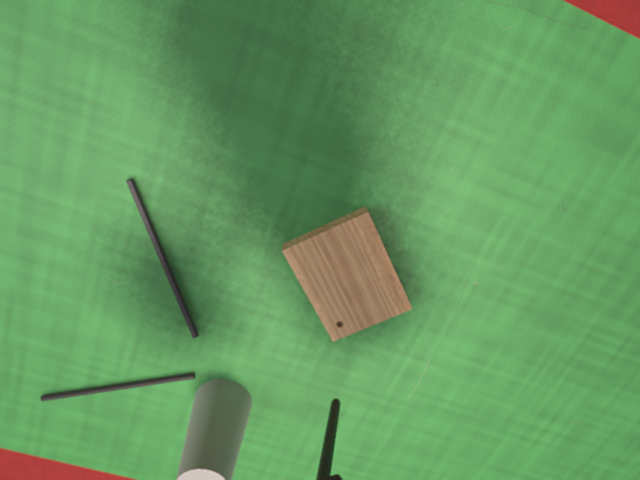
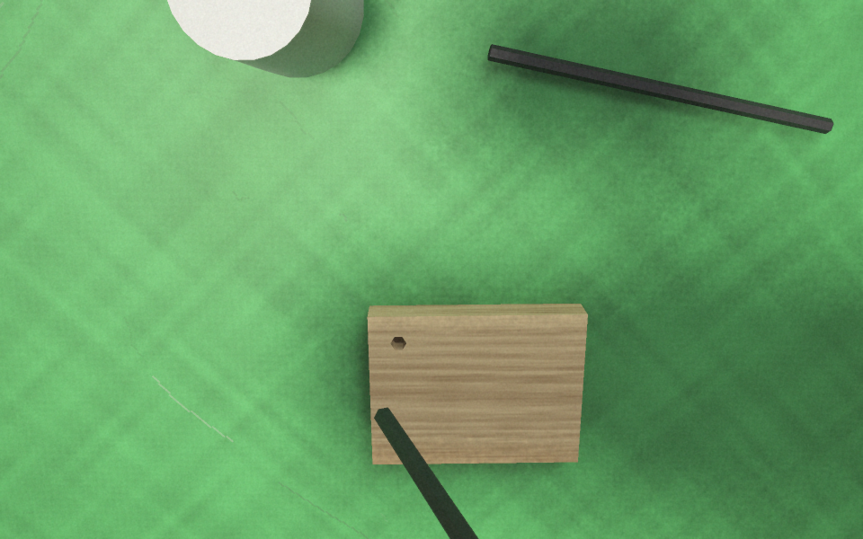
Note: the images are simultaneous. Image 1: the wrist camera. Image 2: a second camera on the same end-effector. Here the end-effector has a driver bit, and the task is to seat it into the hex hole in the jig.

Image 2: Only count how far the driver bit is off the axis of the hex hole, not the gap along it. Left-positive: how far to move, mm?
-1.9 mm
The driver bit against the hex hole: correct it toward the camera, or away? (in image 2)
away
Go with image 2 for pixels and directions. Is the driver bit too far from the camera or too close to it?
Too close to the camera, by 5.6 mm.
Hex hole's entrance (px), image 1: (339, 324)
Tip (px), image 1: (336, 402)
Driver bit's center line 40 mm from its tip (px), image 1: (325, 467)
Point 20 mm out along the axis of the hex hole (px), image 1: (343, 351)
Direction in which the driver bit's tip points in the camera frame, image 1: [0.11, -0.05, 0.99]
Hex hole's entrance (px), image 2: (398, 343)
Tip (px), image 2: (383, 415)
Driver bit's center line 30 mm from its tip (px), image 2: (453, 521)
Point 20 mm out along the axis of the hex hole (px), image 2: (395, 381)
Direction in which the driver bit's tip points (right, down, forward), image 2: [-0.37, -0.29, 0.88]
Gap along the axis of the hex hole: 44.3 mm
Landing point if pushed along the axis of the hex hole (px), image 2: (392, 320)
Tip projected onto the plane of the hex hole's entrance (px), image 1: (329, 331)
